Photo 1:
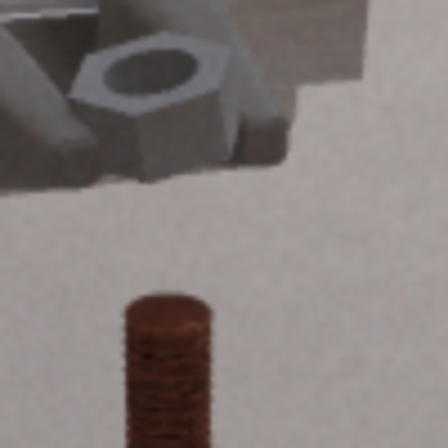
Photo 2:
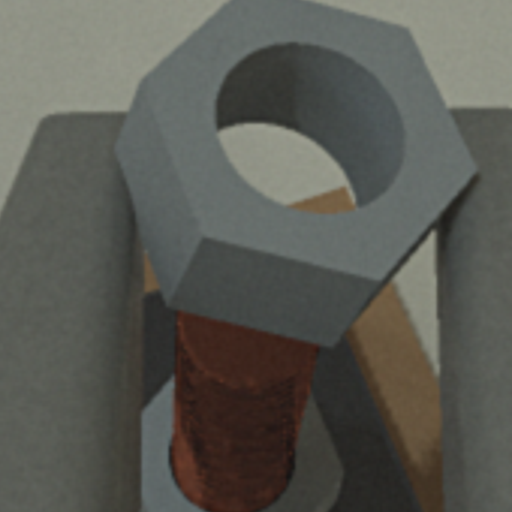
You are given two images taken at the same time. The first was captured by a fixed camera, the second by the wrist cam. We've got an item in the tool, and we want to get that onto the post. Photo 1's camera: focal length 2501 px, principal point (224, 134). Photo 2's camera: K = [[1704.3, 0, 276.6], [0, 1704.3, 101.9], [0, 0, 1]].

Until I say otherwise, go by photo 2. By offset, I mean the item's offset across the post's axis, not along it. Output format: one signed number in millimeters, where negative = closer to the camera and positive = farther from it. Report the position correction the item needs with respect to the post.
1.1
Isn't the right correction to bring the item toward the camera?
No
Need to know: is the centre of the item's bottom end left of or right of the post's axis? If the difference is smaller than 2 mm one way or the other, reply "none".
none
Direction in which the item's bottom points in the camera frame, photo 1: [0.15, 0.86, 0.48]
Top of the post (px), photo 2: (250, 317)
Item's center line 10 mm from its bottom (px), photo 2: (310, 127)
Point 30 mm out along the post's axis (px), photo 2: (274, 140)
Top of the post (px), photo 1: (168, 309)
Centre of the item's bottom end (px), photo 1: (163, 141)
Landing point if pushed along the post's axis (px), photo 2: (251, 330)
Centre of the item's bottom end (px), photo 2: (268, 202)
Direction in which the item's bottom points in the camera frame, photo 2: [-0.26, 0.52, 0.81]
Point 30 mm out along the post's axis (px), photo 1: (167, 94)
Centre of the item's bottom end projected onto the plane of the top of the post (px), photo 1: (163, 306)
